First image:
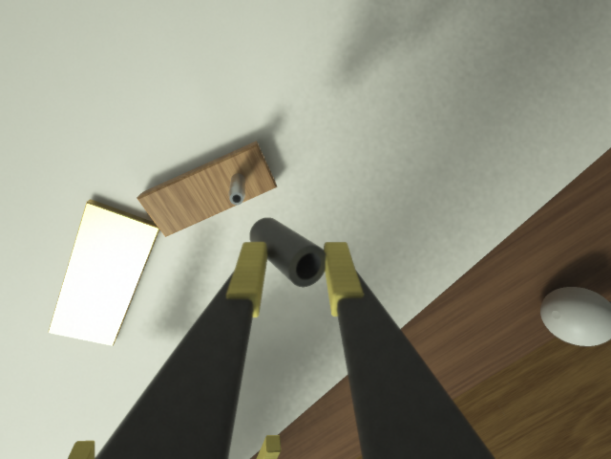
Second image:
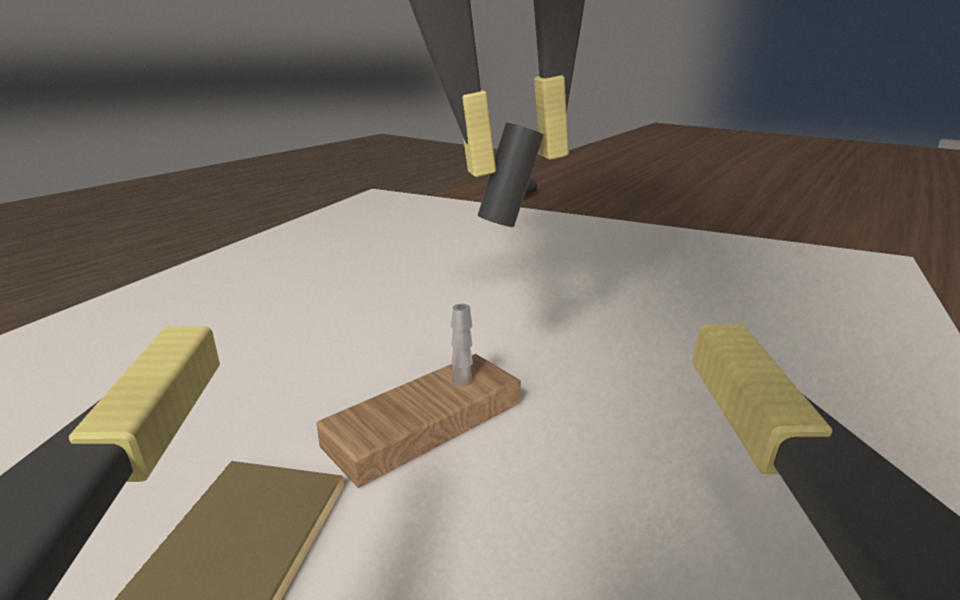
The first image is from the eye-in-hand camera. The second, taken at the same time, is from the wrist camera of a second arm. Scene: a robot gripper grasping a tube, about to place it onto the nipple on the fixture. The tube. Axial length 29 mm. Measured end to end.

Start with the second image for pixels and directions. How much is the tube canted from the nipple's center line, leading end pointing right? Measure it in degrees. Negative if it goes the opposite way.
-17.0

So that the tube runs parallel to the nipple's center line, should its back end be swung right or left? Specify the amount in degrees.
left, 17.0°

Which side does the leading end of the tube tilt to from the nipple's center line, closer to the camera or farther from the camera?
closer
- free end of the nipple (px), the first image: (236, 198)
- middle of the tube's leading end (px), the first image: (265, 233)
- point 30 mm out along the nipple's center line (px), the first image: (234, 228)
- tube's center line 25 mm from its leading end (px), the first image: (301, 260)
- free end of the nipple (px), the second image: (461, 307)
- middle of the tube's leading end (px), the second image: (495, 221)
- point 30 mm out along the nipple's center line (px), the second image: (460, 219)
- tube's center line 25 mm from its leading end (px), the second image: (520, 141)
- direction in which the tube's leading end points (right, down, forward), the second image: [-0.30, 0.93, 0.21]
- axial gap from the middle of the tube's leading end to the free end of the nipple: 29.3 mm
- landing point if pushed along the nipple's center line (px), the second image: (494, 307)
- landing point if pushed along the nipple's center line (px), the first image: (261, 204)
